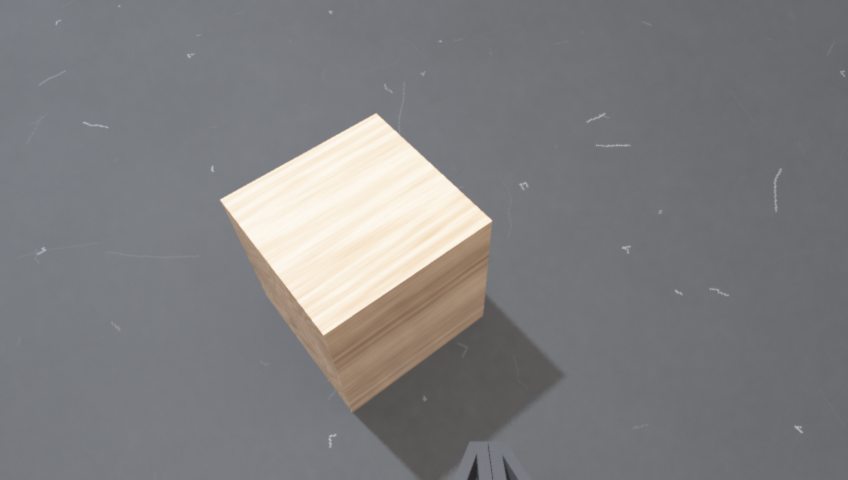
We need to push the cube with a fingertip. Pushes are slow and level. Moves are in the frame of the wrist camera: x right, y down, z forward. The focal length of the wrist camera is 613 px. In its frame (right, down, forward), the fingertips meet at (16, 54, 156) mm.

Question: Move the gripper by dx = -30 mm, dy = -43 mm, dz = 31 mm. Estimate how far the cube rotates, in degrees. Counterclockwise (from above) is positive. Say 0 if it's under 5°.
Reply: 0
